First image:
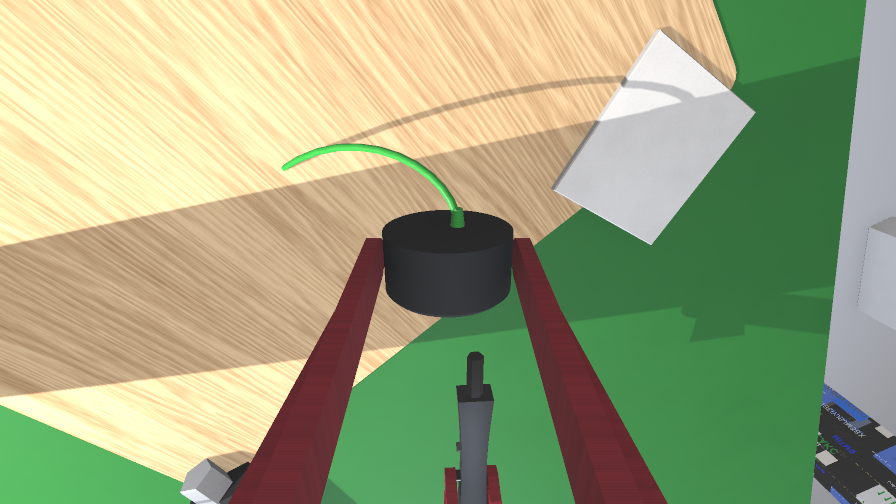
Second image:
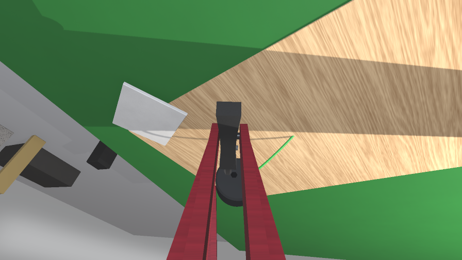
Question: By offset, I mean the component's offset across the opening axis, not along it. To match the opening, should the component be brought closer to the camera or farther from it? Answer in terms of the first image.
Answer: Farther
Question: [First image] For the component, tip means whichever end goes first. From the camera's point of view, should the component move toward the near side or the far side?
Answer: Toward the far side.
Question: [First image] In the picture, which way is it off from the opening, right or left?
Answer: right
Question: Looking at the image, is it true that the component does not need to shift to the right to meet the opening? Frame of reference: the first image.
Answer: Yes
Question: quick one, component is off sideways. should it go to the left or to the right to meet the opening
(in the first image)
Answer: to the left
